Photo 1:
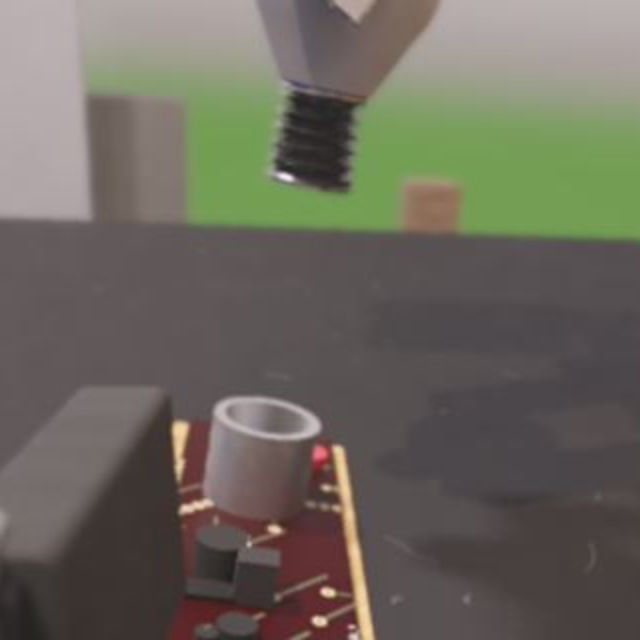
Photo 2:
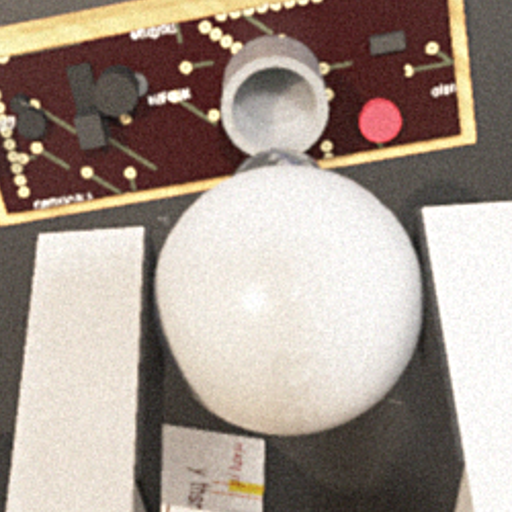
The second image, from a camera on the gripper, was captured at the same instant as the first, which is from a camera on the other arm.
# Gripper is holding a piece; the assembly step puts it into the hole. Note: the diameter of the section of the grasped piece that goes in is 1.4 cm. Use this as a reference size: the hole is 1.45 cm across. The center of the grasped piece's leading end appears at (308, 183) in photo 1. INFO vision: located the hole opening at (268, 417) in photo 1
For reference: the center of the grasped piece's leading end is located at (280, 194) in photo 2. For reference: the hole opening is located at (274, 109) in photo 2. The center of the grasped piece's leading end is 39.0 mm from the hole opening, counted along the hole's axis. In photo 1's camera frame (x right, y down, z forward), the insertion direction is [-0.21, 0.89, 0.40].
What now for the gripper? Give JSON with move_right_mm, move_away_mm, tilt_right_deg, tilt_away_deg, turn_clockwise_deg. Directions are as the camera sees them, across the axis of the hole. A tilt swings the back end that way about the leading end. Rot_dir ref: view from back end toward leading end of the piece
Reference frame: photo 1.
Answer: {"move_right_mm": -0.1, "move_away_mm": 0.0, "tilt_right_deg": 0, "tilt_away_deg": 0, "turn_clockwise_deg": 0}
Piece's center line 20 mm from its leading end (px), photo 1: (332, 43)
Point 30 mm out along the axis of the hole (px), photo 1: (298, 242)
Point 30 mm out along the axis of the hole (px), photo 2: (278, 170)
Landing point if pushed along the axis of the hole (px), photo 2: (274, 109)
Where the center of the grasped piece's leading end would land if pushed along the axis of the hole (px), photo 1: (268, 417)
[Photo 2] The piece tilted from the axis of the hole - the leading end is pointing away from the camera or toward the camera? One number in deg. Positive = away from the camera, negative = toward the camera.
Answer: 0
